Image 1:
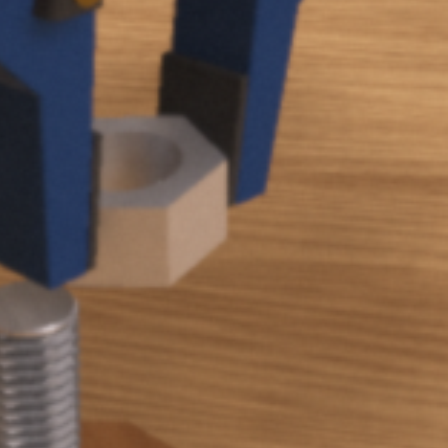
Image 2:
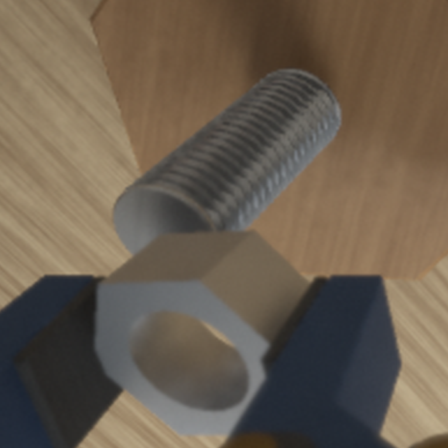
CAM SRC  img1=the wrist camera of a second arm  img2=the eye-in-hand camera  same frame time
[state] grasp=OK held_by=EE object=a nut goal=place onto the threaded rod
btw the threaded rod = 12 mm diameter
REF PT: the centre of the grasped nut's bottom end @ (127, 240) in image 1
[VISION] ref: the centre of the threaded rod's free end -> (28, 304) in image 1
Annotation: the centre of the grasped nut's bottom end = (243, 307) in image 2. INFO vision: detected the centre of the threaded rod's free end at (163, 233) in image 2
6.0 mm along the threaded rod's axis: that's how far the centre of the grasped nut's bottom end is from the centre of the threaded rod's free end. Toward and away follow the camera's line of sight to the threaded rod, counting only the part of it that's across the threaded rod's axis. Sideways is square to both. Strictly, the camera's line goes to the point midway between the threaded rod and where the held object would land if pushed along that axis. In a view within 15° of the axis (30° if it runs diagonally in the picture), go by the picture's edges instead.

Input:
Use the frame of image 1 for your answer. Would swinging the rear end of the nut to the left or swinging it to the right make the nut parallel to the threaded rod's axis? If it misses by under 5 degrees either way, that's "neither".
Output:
neither
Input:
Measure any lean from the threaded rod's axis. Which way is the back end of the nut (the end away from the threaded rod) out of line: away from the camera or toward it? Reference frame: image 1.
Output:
Toward it
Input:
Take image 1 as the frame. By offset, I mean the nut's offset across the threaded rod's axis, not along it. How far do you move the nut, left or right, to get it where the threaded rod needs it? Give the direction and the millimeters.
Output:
11.5 mm left
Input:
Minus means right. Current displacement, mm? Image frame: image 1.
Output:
-11.5 mm
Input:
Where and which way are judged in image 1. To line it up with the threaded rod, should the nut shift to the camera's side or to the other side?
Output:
the camera's side
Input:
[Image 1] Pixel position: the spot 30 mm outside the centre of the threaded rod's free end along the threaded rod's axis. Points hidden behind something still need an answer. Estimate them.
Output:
(19, 51)
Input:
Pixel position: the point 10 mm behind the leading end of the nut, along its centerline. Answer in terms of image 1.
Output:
(124, 161)
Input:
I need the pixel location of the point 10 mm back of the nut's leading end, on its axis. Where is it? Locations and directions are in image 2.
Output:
(190, 361)
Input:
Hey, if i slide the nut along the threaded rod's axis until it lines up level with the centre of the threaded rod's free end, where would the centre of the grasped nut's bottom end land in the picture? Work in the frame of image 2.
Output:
(268, 278)
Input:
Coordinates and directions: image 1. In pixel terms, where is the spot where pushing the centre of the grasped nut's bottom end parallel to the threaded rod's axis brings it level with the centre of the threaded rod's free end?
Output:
(126, 286)
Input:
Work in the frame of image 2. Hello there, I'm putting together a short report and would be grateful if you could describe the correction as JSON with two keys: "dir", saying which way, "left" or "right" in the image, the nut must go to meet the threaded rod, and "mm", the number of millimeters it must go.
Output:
{"dir": "left", "mm": 11.3}
